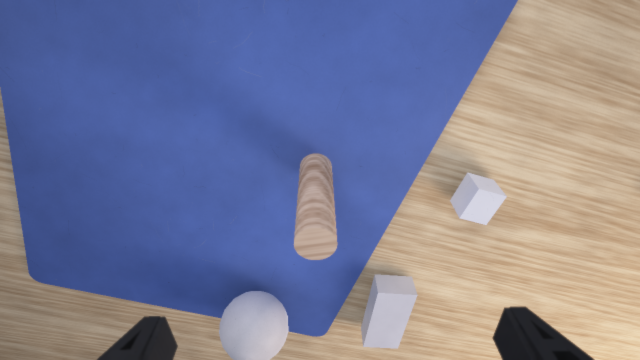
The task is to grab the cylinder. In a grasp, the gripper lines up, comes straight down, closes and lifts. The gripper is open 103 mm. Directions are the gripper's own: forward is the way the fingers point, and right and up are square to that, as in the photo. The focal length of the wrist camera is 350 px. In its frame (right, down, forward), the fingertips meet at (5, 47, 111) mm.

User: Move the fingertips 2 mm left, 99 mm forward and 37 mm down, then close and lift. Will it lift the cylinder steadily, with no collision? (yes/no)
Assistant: yes

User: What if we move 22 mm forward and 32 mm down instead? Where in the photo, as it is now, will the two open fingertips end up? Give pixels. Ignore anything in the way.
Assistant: (210, 329) and (455, 322)

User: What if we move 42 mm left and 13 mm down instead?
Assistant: (59, 358) and (362, 350)
